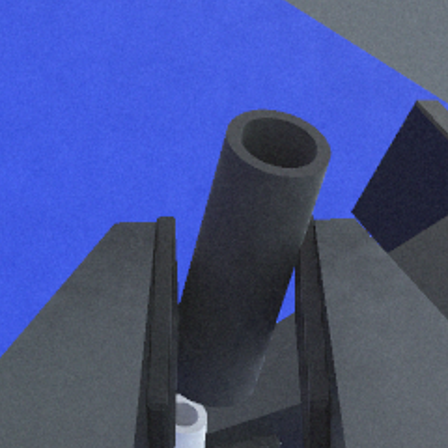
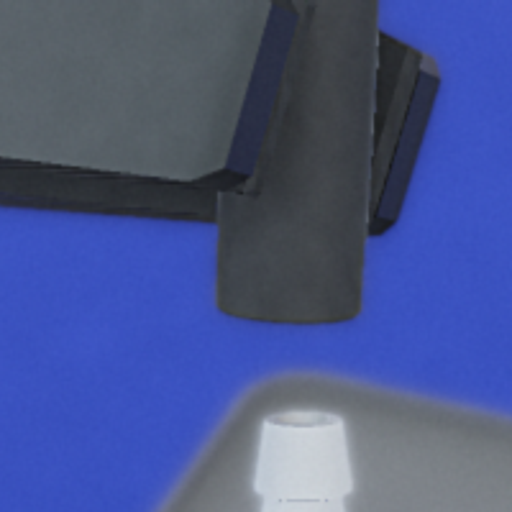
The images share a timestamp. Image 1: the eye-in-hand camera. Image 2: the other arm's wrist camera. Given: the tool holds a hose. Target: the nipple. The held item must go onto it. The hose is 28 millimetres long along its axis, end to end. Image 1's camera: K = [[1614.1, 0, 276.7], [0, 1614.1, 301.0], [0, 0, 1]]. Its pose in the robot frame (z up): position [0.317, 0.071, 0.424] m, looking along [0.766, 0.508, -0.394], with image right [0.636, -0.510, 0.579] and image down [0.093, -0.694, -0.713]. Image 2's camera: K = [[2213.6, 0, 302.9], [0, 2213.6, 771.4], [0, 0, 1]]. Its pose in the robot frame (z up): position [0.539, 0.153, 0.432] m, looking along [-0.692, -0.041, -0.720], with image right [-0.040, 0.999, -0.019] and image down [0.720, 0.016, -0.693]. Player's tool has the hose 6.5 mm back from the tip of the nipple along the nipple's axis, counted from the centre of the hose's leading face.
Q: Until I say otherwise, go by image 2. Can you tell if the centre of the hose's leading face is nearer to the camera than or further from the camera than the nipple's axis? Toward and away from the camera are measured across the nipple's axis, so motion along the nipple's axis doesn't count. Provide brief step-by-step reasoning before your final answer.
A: Image 2: leading end at (288, 313), nipple at (303, 418)
Image 1: leading end at (209, 374), nipple at (182, 414)
Let g be the gap along the axis, d the offset away from image 2's camera, and s the offset to the right in image 2
s ≈ -0.9 mm
In image 2 it looks 6.2 mm out along the axis: 0.98 g + 0.21 d = 6.2
In image 1 it looks 1.2 mm across the axis (right is positive): -0.69 d - 0.72 s = 1.2
Solving: g = 6.5 mm, d = -0.8 mm
So: nearer
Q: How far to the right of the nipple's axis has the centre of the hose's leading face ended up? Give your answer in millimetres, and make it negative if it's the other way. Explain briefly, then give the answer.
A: Leading end at (288, 313), nipple at (303, 418)
Gap along the axis ≈ 6.5 mm
Pushed straight on, it lands at (288, 421)
Its miss has a component of 15.1 px to the left
Scale that way ≈ 16.56 px/mm
Offset = 15.1 / 16.56 = 0.9 mm
So: -0.9
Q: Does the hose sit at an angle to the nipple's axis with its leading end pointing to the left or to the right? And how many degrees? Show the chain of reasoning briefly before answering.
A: Leading end at (288, 313)
10 mm back along its center line: (295, 138)
If it were straight, that would be at (287, 138)
The difference has a component of 8.4 px to the right
At about 17.38 px/mm, that's 8.4 / 17.38 = 0.5 mm
Its back end leans asin(0.5 / 10) = 3° that way, so its leading end points to the left
So: left, 3°
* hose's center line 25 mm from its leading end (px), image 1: (271, 167)
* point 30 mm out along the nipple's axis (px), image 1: (260, 184)
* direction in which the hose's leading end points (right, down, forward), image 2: [-0.05, 0.93, 0.37]
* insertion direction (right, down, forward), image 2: [0.00, 0.93, 0.36]
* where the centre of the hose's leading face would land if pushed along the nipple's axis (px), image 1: (194, 418)
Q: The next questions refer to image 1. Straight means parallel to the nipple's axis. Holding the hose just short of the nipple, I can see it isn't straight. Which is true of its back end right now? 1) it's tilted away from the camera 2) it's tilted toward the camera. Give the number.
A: 1
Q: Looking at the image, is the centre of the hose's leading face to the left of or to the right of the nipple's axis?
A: right
